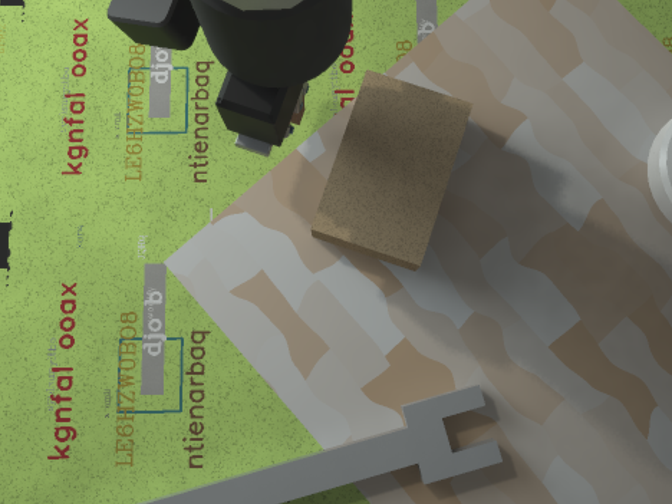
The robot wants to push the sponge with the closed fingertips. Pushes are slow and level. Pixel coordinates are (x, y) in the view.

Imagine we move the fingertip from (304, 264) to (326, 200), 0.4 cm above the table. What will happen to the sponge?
It slides, and turns clockwise by about 15° (seen from above).
